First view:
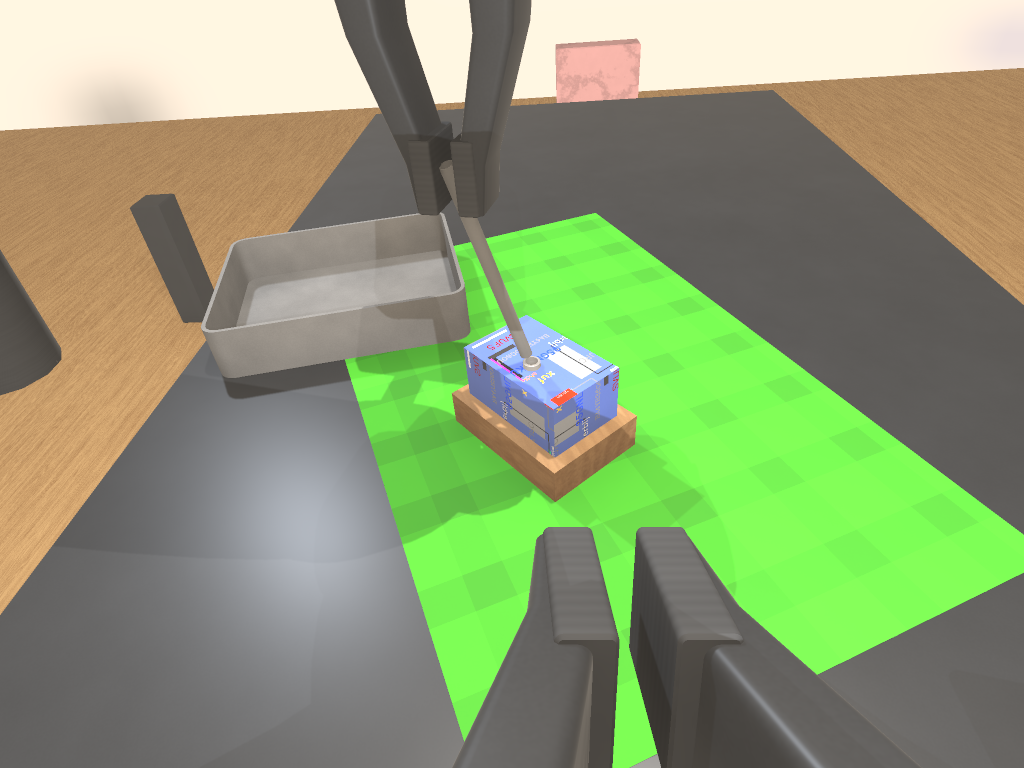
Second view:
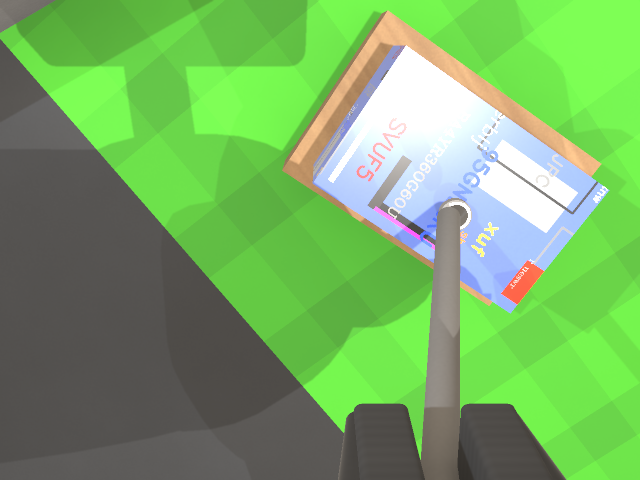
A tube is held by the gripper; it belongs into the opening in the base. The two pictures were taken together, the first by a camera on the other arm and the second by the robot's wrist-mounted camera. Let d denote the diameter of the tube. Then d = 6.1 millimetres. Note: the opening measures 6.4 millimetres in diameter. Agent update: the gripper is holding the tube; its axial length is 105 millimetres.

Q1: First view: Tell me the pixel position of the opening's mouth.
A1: x=531, y=360
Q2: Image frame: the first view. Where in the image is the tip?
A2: x=526, y=354
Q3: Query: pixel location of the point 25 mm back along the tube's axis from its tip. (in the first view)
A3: x=511, y=317
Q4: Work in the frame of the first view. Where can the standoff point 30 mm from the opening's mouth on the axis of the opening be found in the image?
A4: x=528, y=308
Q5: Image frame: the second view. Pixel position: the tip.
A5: x=448, y=217
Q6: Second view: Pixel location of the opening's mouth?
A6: x=456, y=216
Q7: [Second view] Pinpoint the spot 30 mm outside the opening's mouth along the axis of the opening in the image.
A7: x=481, y=248
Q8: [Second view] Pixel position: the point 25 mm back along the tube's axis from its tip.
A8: x=446, y=265
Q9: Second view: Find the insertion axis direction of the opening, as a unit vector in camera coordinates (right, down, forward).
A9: [0.00, -0.28, 0.96]
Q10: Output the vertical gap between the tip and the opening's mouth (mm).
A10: 3 mm
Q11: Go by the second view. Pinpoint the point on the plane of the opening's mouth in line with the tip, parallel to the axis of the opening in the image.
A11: x=446, y=214
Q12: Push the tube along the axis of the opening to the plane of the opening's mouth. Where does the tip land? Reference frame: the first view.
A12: x=526, y=359
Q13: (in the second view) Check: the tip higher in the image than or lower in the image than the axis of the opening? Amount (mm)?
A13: Higher, 1 mm
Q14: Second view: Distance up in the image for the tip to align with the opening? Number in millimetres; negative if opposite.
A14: -1
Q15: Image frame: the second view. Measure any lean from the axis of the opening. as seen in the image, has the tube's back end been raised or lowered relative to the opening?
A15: it's been lowered.
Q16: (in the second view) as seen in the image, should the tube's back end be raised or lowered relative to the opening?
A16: it should be raised.
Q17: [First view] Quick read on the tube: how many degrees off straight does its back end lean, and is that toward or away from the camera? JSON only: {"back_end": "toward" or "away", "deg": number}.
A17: {"back_end": "toward", "deg": 9.7}
